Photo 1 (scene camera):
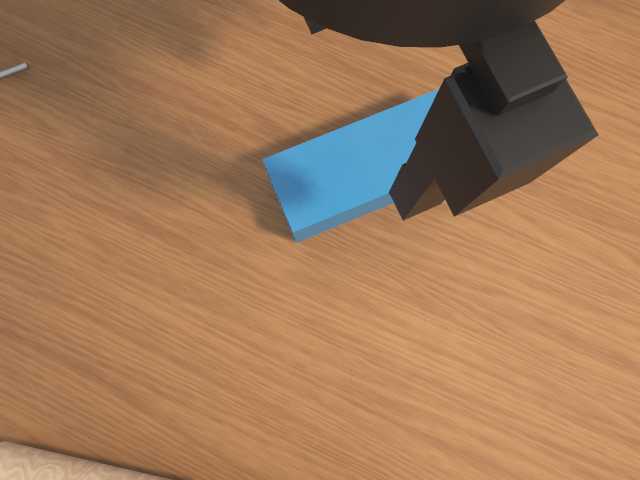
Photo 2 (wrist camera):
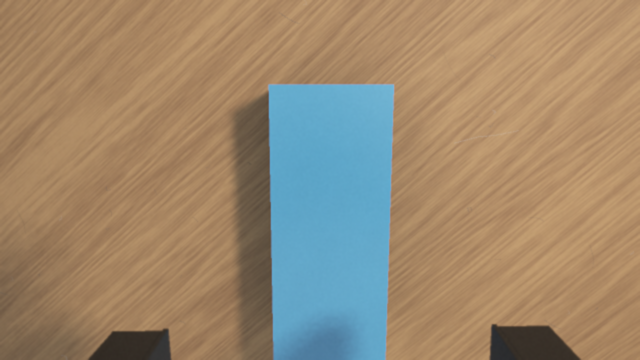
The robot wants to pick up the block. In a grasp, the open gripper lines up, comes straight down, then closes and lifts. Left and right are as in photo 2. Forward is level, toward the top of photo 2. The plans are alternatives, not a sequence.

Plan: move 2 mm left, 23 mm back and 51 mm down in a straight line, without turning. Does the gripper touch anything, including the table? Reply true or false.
false

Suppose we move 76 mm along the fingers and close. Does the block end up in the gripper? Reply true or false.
true

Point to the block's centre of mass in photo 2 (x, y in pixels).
(329, 221)
